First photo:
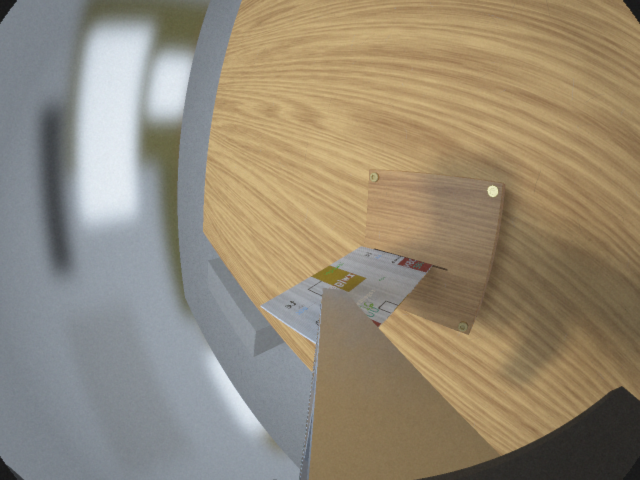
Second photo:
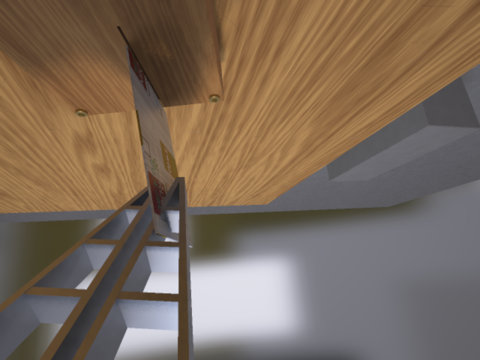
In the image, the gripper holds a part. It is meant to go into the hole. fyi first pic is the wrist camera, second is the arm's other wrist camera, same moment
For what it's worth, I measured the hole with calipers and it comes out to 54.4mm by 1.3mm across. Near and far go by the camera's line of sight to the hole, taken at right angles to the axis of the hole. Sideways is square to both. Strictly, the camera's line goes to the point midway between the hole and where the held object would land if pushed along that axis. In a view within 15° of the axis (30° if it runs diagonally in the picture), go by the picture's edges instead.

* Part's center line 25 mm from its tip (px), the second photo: (156, 124)
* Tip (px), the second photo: (148, 84)
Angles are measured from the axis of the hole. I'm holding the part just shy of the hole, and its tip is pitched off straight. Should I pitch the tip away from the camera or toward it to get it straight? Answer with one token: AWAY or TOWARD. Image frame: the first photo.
AWAY
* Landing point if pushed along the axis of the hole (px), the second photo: (148, 81)
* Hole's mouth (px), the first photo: (408, 258)
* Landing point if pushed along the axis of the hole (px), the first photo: (395, 254)
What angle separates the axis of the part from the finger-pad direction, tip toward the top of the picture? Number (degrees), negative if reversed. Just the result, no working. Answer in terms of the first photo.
17
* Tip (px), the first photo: (394, 255)
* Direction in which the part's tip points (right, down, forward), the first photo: [0.69, -0.33, 0.64]
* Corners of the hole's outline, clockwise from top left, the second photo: (117, 28), (120, 28), (160, 99), (158, 99)
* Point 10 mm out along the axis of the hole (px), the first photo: (401, 262)
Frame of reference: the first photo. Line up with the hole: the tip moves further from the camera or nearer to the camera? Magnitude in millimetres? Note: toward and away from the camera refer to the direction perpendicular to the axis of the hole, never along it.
7.2 mm nearer
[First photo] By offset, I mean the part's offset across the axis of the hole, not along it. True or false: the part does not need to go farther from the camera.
True
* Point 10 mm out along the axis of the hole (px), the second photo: (142, 86)
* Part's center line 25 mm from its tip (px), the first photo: (374, 271)
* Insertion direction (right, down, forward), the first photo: [0.71, -0.17, 0.68]
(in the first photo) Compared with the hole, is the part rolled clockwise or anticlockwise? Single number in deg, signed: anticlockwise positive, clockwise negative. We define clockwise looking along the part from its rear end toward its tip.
1
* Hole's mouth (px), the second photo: (142, 69)
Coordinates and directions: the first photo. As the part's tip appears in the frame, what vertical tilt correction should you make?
Tip tilted down
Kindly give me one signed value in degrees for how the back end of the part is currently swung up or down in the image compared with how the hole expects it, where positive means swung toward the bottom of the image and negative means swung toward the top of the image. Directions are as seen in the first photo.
+8°
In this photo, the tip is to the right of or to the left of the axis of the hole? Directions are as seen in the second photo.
Right
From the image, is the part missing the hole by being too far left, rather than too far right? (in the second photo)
No
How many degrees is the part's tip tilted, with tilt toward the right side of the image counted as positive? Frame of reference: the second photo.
-8°
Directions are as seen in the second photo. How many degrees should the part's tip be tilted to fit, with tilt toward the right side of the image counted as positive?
8°
